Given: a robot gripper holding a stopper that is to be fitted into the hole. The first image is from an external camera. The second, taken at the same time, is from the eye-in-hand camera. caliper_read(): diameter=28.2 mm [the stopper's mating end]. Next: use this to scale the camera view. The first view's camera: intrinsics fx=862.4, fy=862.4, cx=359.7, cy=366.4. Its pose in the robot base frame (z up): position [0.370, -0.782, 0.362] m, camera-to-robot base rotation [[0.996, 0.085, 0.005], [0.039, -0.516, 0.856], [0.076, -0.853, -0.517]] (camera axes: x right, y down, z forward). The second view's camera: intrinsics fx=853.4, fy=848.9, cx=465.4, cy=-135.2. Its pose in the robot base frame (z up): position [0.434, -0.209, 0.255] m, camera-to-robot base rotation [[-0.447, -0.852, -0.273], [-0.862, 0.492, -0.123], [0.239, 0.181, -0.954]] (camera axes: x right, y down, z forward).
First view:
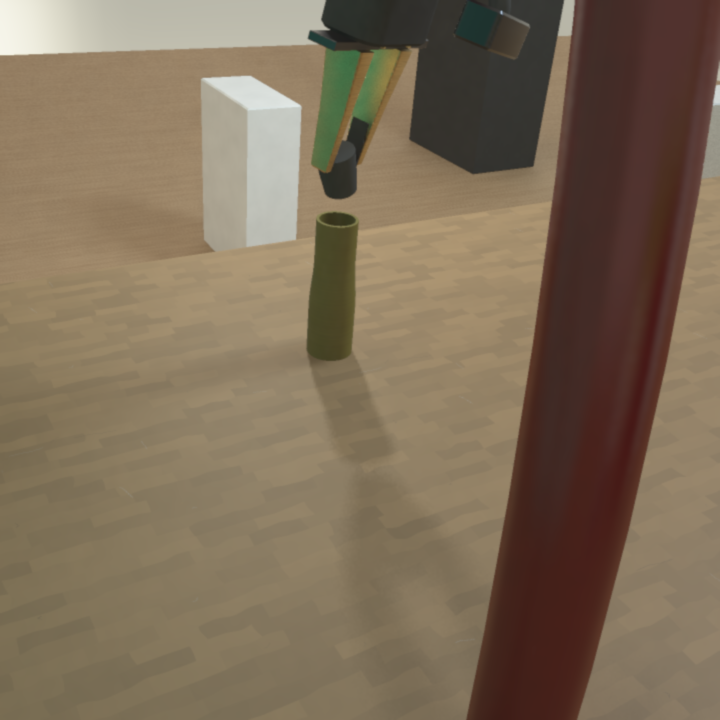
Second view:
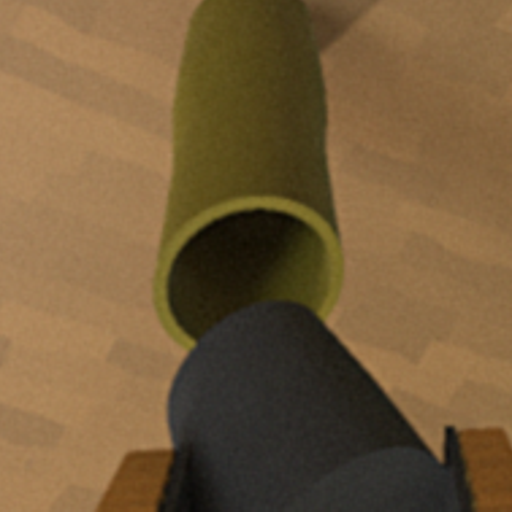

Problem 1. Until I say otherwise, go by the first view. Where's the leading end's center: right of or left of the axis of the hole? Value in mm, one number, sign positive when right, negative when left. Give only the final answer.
1
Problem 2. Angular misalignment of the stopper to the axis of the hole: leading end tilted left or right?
right
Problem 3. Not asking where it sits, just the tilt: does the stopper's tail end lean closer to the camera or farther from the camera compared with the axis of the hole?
closer
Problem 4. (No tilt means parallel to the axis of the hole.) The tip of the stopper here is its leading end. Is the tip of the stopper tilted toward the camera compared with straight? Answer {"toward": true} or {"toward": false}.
{"toward": false}
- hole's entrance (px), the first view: (337, 219)
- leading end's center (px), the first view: (340, 189)
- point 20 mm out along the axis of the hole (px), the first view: (339, 194)
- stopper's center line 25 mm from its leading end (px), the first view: (336, 161)
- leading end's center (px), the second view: (251, 378)
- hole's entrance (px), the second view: (250, 281)
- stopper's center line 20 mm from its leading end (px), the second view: (303, 481)
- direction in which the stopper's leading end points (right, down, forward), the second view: [-0.54, -0.18, 0.82]
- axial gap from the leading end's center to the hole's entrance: 24 mm
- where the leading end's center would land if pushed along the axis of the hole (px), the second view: (251, 275)
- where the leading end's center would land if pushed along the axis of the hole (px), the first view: (338, 219)
